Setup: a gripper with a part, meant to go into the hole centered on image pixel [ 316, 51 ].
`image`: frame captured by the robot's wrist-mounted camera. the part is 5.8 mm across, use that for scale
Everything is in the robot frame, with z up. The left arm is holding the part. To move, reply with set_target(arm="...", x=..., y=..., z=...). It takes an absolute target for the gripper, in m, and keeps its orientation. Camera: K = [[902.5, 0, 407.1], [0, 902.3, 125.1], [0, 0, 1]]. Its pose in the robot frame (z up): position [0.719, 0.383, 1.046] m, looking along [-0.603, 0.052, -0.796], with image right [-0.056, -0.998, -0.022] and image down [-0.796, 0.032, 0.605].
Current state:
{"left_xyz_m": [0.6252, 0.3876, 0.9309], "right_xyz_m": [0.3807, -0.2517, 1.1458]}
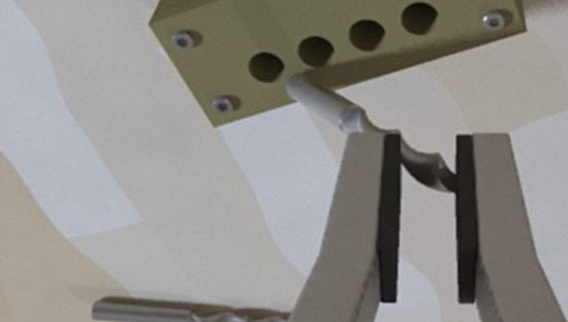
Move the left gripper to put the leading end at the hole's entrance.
set_target(arm="left", x=0.6326, y=0.3829, z=0.9294)

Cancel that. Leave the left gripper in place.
set_target(arm="left", x=0.6252, y=0.3876, z=0.9309)
